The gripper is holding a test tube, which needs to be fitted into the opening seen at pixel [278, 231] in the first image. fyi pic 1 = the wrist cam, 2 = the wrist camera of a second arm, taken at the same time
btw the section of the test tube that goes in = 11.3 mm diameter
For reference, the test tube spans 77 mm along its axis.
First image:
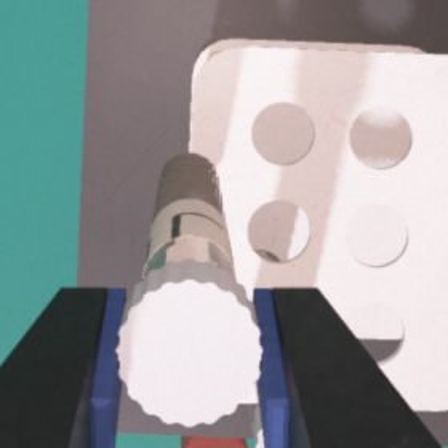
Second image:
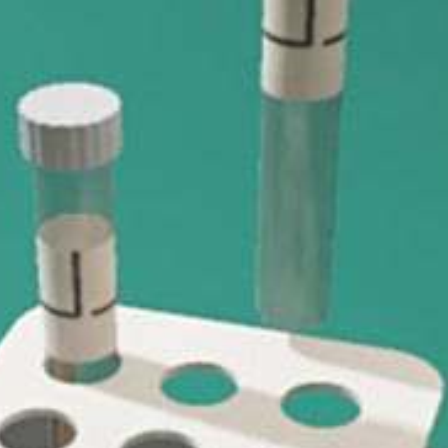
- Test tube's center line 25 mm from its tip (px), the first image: (189, 215)
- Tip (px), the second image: (291, 313)
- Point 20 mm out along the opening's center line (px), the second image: (199, 267)
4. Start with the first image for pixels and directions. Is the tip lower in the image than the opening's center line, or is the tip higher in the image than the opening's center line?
Higher
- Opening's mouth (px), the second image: (199, 383)
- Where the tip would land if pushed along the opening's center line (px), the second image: (291, 333)
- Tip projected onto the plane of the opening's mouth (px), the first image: (189, 177)
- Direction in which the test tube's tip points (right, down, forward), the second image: [0.03, 0.80, 0.60]
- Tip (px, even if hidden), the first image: (189, 181)
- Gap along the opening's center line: 3.7 mm
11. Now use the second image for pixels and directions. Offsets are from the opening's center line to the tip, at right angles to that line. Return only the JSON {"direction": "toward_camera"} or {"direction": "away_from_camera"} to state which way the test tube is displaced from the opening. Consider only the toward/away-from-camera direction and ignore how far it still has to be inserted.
{"direction": "away_from_camera"}
